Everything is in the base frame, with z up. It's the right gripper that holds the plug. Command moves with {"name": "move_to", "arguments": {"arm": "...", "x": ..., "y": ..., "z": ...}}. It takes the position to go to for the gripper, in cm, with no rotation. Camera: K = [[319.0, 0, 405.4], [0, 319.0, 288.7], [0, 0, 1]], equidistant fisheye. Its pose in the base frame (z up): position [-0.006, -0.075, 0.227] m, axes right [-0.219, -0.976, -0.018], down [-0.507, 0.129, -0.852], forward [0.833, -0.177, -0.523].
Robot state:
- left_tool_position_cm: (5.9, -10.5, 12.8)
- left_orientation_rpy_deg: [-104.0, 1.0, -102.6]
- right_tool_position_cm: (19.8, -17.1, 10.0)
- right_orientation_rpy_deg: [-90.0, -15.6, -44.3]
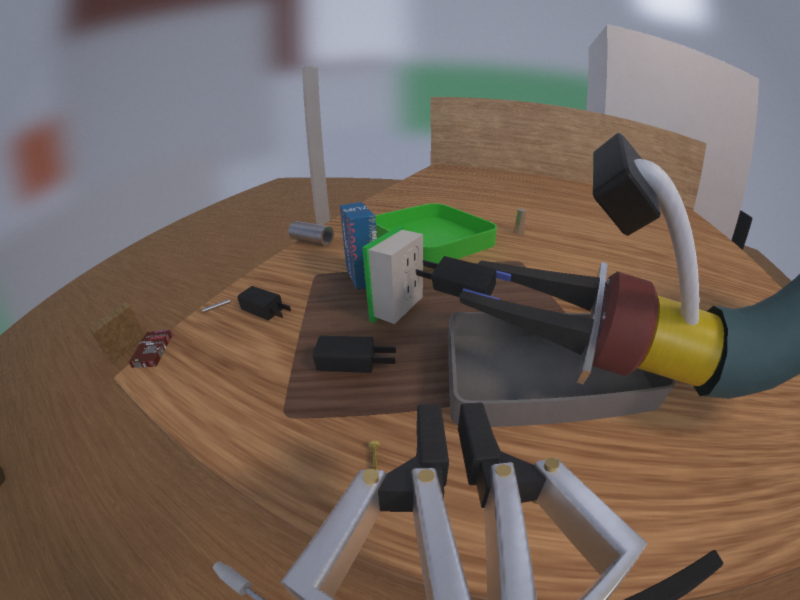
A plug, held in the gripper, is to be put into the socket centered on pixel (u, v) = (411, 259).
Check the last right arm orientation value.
[-90.0, -15.6, -44.3]

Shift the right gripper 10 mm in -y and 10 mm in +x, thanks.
{"name": "move_to", "arguments": {"arm": "right", "x": 20.8, "y": -18.1, "z": 10.0}}
